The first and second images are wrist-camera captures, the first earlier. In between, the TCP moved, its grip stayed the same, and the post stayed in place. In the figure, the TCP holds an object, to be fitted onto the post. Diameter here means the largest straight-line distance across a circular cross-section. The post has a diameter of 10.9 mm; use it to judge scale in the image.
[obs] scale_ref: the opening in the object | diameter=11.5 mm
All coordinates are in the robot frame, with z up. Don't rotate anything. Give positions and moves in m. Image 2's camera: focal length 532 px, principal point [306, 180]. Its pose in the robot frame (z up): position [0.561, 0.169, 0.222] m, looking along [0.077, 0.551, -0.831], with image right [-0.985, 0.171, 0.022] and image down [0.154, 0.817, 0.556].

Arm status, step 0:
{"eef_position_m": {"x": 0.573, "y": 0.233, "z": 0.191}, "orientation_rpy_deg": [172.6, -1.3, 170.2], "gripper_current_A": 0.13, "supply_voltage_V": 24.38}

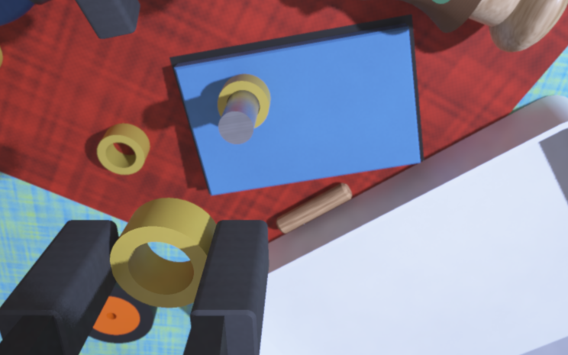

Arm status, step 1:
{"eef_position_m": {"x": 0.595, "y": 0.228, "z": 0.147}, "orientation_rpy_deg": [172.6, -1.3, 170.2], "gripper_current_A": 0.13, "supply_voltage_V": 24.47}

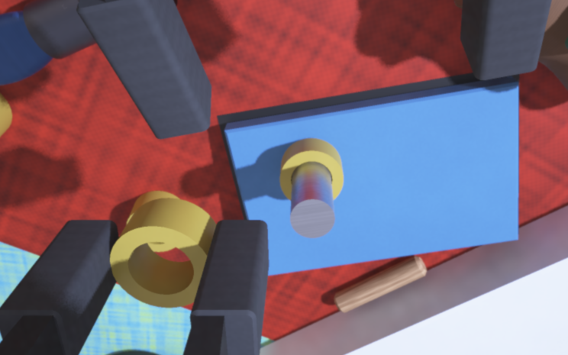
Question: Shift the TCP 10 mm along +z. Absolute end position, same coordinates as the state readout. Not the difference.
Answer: {"x": 0.595, "y": 0.228, "z": 0.157}
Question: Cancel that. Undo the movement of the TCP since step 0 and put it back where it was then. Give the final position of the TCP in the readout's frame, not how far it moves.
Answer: {"x": 0.573, "y": 0.233, "z": 0.191}
